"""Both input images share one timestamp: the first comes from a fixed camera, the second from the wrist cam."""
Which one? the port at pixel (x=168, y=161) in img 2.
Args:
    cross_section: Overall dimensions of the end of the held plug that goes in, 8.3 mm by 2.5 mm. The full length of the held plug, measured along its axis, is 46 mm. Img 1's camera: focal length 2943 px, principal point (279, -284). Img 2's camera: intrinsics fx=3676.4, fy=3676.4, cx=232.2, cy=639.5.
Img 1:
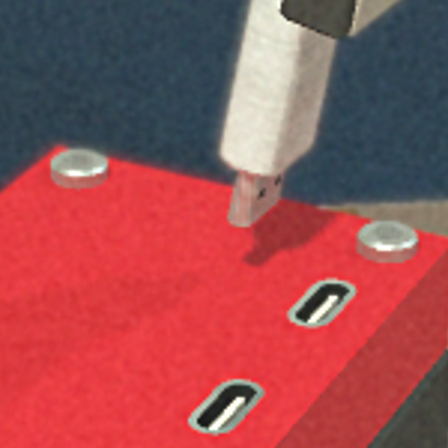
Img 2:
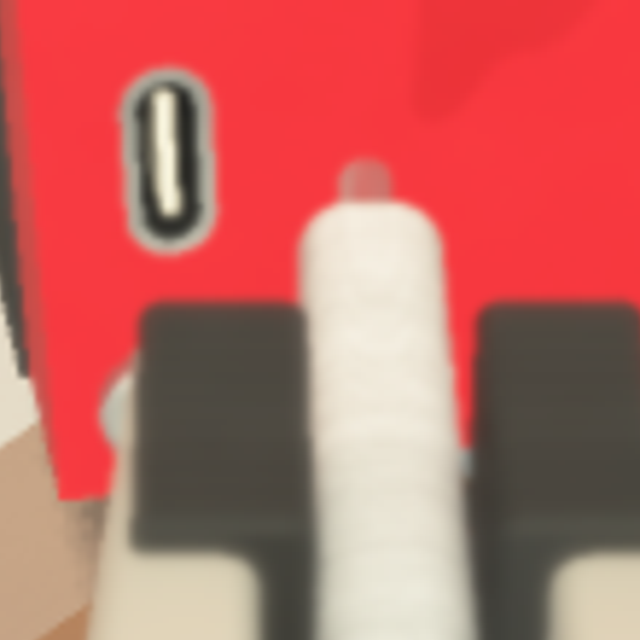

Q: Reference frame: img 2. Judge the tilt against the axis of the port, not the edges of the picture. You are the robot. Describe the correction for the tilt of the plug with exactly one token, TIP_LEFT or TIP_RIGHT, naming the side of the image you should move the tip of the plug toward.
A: TIP_LEFT
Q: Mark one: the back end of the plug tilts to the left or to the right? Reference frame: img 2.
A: left
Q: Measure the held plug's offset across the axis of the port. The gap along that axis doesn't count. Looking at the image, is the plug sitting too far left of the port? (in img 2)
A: No
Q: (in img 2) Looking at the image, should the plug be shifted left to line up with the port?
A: Yes
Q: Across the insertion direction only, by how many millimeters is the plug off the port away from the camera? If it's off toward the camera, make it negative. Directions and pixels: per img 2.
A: +3.0 mm
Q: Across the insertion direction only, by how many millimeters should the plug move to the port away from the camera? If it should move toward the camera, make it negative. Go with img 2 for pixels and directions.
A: -3.0 mm
